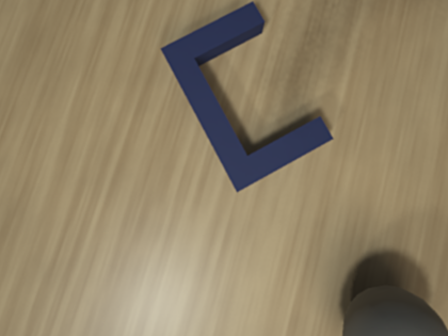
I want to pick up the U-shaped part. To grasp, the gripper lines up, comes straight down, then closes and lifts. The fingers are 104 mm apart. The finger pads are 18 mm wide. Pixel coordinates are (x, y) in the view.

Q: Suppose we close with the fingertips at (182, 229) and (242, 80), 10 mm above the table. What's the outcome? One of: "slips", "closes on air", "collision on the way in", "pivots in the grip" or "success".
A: success
